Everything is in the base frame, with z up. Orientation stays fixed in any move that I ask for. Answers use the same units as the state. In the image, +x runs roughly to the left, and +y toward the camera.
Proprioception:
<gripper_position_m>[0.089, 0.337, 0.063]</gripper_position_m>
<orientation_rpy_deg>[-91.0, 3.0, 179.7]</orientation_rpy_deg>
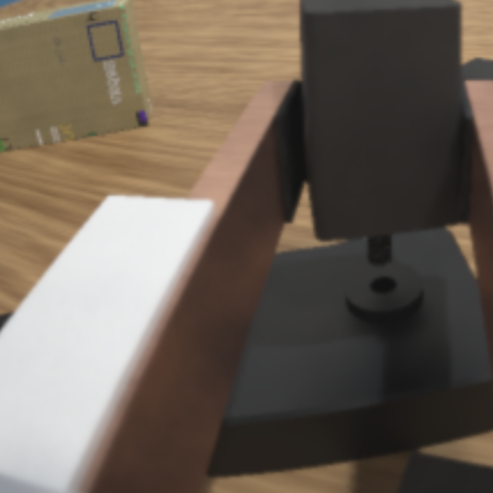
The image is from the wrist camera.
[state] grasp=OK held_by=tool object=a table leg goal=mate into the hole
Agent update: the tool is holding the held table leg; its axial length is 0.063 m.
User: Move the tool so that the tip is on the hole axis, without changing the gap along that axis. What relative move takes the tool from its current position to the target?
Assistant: [0.000, 0.002, 0.000]
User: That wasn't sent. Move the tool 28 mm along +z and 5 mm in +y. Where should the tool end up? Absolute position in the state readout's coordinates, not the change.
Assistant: [0.089, 0.342, 0.091]
